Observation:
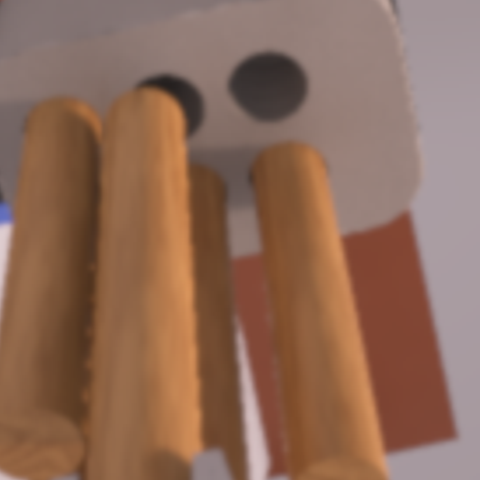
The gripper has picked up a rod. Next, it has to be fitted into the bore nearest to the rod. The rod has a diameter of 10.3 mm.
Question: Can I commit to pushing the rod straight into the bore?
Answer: Not yet. Move the rod 2.8 mm to the right and 1.2 mm further from the camera. Then push it straight in.
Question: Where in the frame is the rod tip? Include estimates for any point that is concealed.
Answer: (144, 123)
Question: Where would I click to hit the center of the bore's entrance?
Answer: (165, 110)
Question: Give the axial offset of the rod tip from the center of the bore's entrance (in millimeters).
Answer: 5.7 mm
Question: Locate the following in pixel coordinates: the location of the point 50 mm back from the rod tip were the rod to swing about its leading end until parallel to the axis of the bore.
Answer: (143, 363)
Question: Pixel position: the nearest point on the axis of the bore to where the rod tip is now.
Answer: (165, 130)
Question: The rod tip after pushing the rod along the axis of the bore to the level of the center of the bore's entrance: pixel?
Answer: (144, 102)
